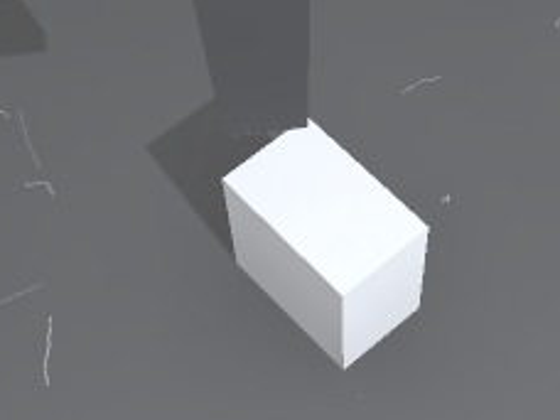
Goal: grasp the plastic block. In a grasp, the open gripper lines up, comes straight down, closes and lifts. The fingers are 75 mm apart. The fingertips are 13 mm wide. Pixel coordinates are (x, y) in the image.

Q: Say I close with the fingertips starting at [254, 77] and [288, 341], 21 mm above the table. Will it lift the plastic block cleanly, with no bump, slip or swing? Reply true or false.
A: false
